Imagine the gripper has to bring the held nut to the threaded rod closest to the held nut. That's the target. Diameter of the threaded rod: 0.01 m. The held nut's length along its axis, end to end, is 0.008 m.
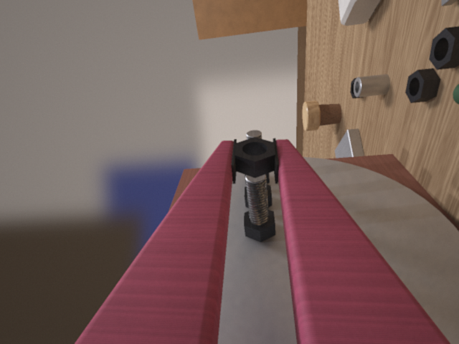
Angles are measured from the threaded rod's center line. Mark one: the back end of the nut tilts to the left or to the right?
right

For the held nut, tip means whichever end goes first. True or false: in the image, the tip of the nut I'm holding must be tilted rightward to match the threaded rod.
True

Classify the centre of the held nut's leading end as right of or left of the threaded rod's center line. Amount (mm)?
right, 0.1 mm

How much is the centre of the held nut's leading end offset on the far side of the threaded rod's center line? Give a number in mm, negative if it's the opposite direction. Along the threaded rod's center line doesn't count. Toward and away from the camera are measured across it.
-5.4

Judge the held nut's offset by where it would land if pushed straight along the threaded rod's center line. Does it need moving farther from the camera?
Yes.
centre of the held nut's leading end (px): [254, 165]
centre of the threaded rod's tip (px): [255, 176]
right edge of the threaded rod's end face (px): [265, 175]
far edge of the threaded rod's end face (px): [255, 170]
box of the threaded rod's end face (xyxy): [245, 170, 265, 182]
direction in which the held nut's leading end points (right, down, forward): [0.07, 0.79, 0.62]
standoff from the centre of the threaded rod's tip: 9.7 mm
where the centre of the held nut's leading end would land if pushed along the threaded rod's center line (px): [256, 183]
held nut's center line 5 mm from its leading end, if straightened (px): [254, 155]
